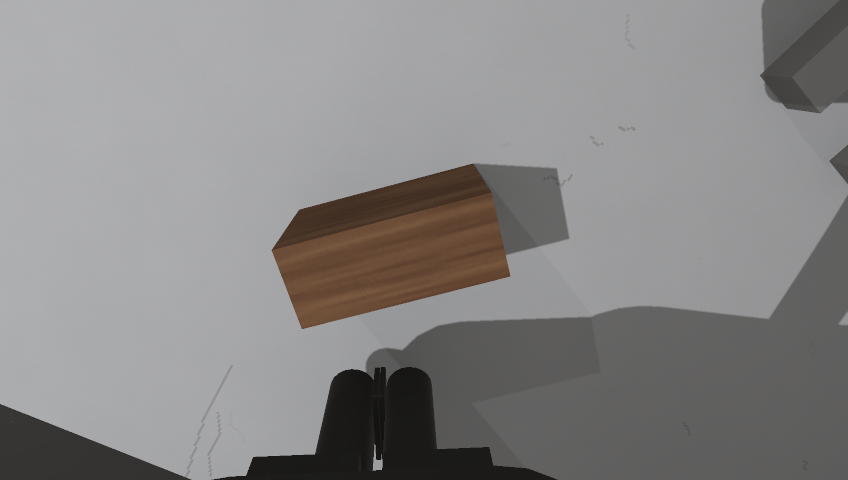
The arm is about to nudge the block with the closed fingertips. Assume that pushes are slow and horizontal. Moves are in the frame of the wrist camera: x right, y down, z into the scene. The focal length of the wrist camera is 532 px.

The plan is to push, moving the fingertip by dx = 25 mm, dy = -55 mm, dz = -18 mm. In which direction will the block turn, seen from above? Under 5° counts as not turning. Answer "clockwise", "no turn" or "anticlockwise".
anticlockwise
